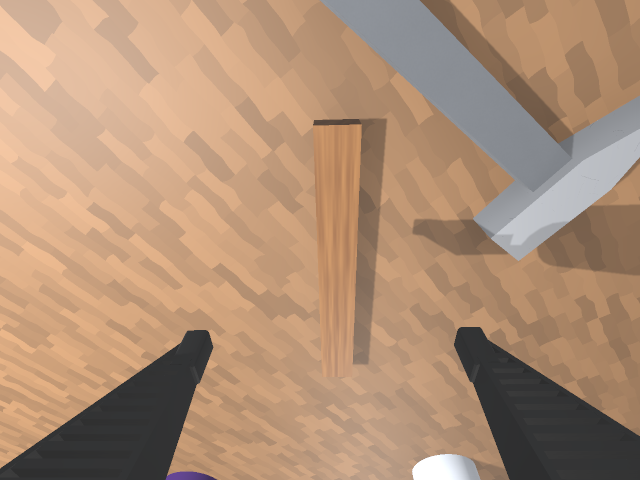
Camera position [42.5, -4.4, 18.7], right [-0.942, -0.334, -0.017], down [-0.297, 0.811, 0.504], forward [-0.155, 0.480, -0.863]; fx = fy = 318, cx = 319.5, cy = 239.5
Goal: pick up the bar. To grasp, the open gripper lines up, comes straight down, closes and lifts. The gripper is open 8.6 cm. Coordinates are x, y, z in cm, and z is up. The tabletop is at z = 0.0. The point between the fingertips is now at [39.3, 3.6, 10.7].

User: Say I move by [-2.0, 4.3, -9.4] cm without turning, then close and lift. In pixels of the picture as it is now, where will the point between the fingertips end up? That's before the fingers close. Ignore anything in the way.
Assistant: [335, 280]

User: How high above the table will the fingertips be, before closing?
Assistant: 1.3 cm

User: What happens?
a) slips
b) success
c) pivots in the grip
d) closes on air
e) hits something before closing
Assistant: b
